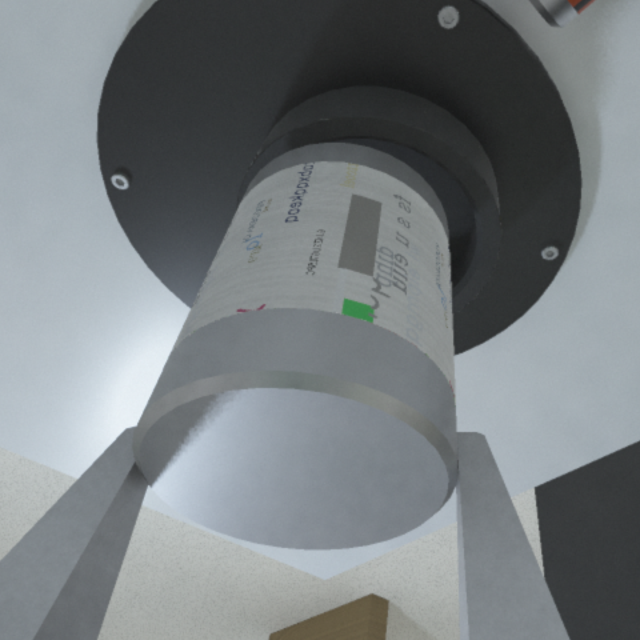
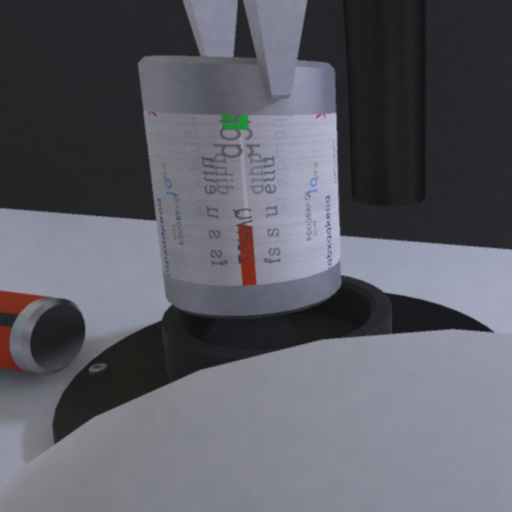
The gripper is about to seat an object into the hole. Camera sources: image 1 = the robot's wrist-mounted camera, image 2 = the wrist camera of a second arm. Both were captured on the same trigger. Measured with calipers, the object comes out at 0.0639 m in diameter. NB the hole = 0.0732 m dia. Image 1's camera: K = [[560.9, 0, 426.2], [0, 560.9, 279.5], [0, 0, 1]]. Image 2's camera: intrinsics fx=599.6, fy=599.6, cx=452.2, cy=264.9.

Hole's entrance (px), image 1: [369, 241]
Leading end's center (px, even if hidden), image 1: [346, 233]
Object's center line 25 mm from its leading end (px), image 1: [335, 286]
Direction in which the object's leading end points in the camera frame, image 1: [0.01, -0.65, 0.76]
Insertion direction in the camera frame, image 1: [0.04, -0.64, 0.76]
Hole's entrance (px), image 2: [281, 307]
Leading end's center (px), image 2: [257, 290]
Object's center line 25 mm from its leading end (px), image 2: [252, 227]
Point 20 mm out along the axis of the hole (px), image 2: [279, 260]
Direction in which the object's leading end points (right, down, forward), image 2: [-0.02, 0.96, 0.28]
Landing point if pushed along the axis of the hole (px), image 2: [259, 316]
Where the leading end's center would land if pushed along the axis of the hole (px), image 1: [351, 213]
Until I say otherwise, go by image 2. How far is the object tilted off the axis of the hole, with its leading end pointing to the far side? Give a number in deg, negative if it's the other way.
-2.2
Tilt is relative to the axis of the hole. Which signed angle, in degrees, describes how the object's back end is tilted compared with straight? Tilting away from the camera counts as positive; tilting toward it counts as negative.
+2.2°
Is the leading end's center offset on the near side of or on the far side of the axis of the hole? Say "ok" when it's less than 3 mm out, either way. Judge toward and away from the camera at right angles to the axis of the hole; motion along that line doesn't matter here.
Near side
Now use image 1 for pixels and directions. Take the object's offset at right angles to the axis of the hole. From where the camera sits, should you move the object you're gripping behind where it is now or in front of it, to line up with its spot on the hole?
Behind
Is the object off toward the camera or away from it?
toward
